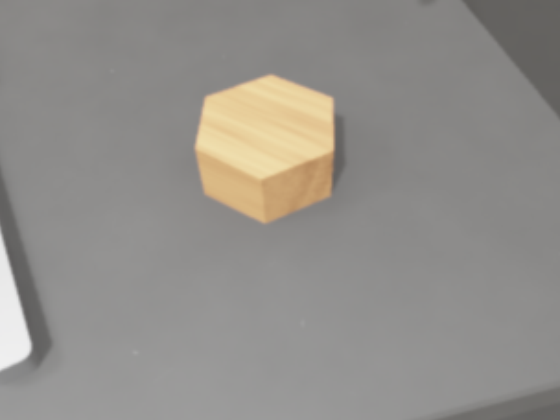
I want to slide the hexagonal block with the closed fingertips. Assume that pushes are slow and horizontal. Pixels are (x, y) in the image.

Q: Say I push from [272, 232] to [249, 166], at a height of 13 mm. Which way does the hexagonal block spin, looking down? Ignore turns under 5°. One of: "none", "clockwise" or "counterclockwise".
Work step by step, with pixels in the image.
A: In the image, it goes mostly up.
The center of mass is at [268, 146]. Projected to the push's height, it's at [268, 151].
The push's line passes left of the center of mass.
Pushing up, left of the center of mass, turns it clockwise.
Answer: clockwise
